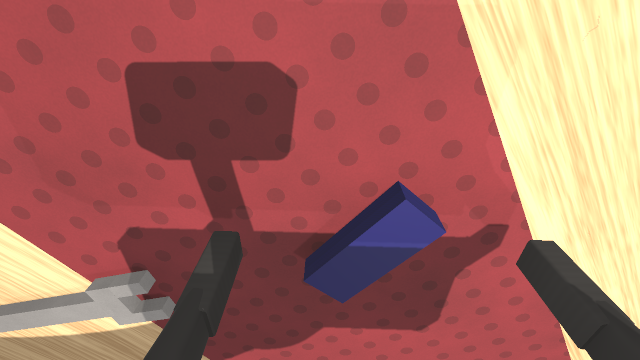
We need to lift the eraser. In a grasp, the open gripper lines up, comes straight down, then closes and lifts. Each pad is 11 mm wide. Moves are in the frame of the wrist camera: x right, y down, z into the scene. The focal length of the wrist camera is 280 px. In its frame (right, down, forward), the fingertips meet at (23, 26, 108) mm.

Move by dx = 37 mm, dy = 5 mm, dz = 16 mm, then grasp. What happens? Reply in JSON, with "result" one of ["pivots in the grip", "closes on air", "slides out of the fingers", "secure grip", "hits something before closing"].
{"result": "hits something before closing"}
